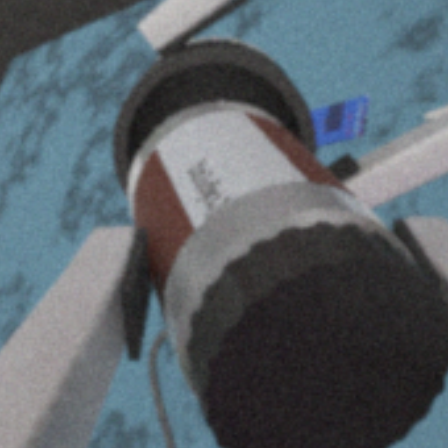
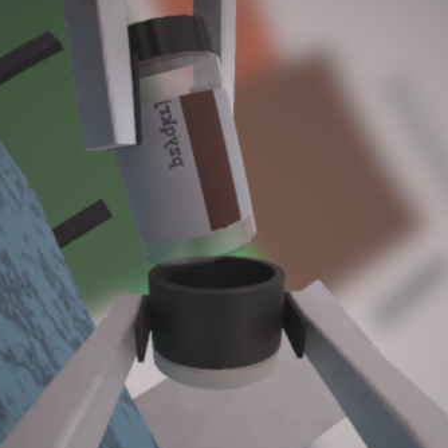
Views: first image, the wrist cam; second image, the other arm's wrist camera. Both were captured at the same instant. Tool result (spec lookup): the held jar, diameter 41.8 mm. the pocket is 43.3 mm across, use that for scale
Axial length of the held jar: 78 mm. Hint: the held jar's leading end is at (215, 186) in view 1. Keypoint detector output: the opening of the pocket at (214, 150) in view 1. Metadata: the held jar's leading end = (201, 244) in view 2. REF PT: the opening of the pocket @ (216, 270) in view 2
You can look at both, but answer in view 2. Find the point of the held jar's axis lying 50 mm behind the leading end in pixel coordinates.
(167, 110)
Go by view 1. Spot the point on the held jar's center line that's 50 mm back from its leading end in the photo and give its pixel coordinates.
(279, 288)
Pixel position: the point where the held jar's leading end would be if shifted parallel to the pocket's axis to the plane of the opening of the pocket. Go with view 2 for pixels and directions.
(201, 268)
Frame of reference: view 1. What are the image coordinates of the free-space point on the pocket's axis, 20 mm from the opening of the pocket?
(214, 171)
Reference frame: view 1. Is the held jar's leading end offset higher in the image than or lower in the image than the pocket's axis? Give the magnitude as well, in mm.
Lower, 6.4 mm
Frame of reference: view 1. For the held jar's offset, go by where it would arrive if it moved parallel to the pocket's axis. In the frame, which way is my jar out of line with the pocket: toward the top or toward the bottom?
bottom
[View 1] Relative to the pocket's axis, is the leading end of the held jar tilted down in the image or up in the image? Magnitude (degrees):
Up, 6°
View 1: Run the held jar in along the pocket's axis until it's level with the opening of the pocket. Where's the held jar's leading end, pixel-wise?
(216, 176)
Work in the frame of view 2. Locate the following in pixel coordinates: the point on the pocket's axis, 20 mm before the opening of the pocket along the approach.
(216, 215)
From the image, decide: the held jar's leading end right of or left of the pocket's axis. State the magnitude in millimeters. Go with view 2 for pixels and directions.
Left, 5.6 mm
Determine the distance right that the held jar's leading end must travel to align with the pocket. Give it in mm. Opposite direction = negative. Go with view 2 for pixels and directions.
5.6
